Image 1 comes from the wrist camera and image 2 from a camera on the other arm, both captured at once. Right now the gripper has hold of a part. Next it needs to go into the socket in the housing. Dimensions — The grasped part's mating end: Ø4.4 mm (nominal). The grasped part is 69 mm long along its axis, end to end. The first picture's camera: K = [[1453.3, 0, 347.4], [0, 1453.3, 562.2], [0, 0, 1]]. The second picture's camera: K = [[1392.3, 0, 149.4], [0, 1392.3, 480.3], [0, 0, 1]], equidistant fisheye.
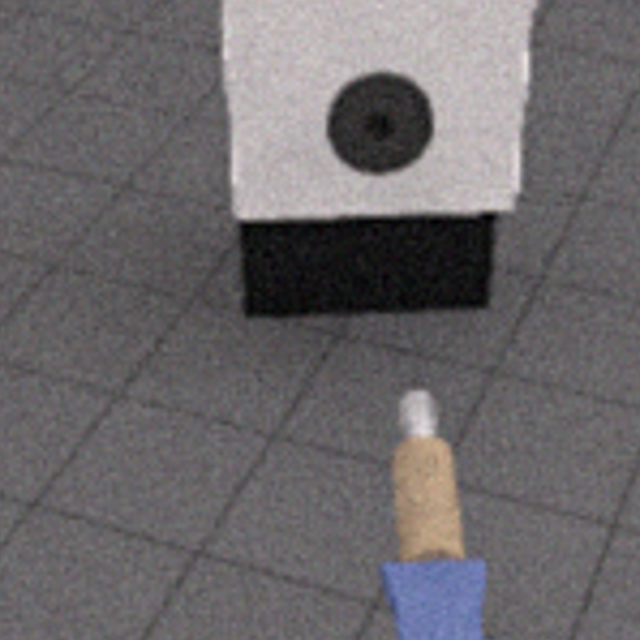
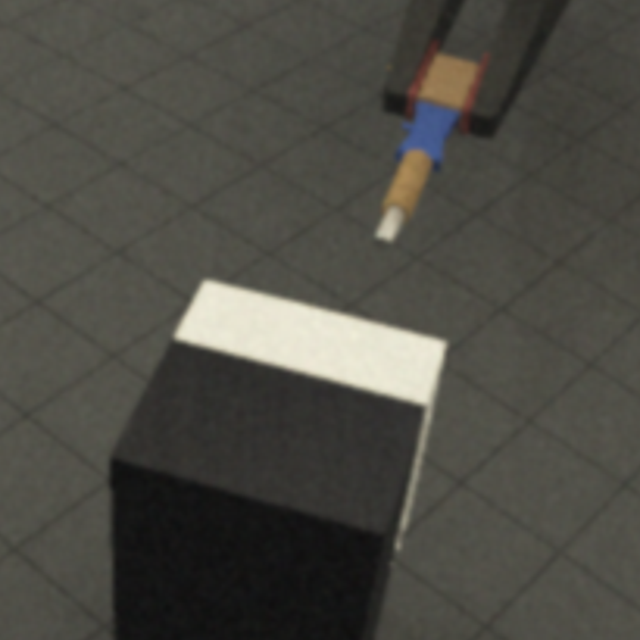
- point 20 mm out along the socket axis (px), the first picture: [391, 204]
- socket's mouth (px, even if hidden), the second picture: [310, 421]
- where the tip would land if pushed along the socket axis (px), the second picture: [309, 428]
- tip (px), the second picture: [382, 244]
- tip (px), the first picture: [417, 405]
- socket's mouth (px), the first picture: [380, 127]
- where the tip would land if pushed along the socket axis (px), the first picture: [380, 140]
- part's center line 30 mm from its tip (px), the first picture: [433, 572]
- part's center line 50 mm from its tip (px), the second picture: [438, 112]
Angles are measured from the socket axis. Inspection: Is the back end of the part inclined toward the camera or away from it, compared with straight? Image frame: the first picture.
The back end is inclined 6° toward the camera.
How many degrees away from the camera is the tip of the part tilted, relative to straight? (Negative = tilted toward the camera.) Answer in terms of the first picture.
6°
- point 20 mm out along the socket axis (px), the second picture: [337, 352]
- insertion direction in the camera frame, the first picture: [-0.06, -0.73, 0.68]
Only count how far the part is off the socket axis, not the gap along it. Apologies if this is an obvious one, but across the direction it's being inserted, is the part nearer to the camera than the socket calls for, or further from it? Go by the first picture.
further
